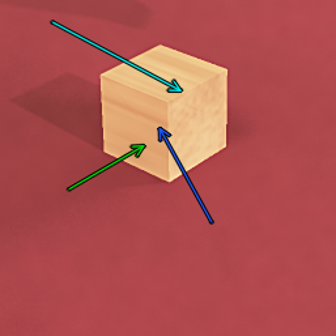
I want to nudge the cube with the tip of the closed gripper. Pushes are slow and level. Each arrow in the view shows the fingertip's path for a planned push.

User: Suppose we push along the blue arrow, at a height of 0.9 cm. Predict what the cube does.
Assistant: It slides, and turns clockwise by about 30° (seen from above).
